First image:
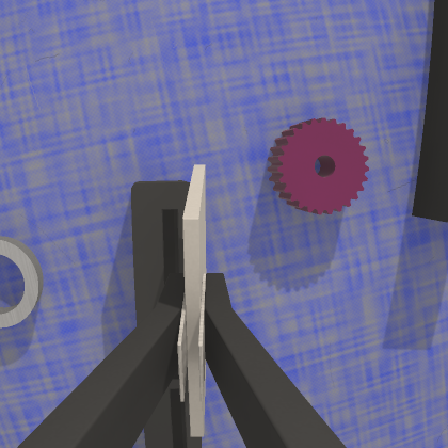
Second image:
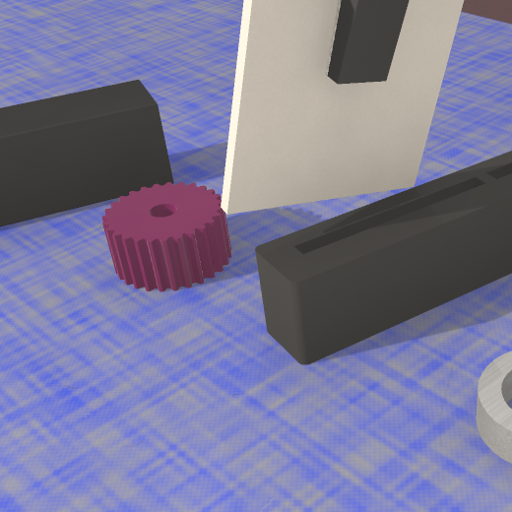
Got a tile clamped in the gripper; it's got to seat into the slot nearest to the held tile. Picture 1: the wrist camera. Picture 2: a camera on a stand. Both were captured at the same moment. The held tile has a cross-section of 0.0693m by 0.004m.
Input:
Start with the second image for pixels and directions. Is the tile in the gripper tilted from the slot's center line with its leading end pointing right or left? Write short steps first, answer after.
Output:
Leading end at (323, 196)
30 mm back along its center line: (341, 105)
If it were straight, that would be at (315, 103)
The difference has a component of 25.5 px right
At about 3.45 px/mm, that's 25.5 / 3.45 = 7.4 mm
Its back end leans asin(7.4 / 30) = 14° that way, so its leading end points left
Answer: Left
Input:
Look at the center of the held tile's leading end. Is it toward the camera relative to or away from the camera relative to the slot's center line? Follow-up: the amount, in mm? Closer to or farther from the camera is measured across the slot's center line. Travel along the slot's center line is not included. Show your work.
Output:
The second image: leading end at (323, 196), slot at (394, 212)
The first image: leading end at (200, 253), slot at (172, 298)
Let g be the gap along the axis, d the offset away from the second image's camera, and s the offset to the right in the second image
s ≈ -22.0 mm
In the second image it looks 5.6 mm out along the axis: 0.87 g + 0.49 d + 0.02 s = 5.6
In the first image it looks 14.4 mm across the axis (right is positive): 0.73 d - 0.68 s = 14.4
Solving: g = 7.4 mm, d = -0.8 mm
Answer: 0.8 mm toward
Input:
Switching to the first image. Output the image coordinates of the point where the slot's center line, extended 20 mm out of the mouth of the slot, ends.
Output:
(175, 311)
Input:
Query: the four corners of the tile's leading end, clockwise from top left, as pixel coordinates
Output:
(194, 164), (205, 164), (207, 331), (197, 331)
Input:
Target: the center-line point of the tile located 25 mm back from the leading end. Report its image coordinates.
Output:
(198, 279)
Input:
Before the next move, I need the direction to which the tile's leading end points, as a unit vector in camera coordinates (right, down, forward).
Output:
[-0.03, -0.31, 0.95]
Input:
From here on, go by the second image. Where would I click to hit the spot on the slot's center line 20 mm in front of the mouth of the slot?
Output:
(392, 154)
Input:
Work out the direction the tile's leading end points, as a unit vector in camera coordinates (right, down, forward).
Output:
[-0.20, 0.75, 0.63]
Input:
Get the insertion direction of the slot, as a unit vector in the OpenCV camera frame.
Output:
[0.04, 0.76, 0.64]
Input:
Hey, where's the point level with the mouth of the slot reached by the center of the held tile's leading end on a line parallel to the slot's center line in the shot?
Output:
(325, 217)
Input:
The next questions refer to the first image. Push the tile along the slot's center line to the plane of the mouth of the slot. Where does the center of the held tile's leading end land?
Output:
(198, 250)
